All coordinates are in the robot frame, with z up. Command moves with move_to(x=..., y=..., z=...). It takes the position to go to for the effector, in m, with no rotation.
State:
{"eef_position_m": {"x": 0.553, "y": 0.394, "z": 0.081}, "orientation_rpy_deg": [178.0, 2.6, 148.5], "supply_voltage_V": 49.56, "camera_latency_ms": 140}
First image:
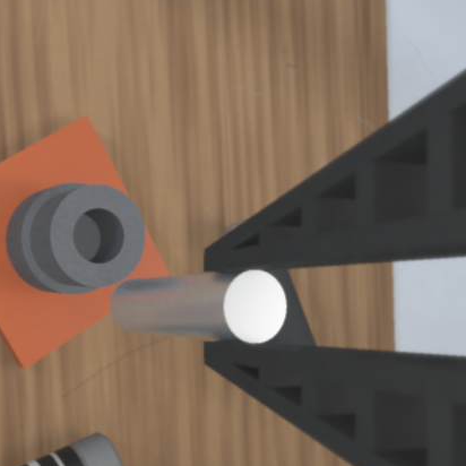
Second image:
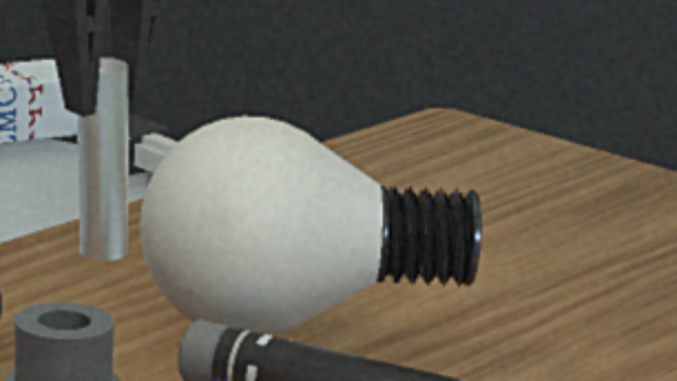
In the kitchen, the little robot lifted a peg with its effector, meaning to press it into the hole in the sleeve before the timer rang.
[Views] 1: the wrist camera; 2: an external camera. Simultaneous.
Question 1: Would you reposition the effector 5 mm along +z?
move_to(x=0.553, y=0.394, z=0.086)
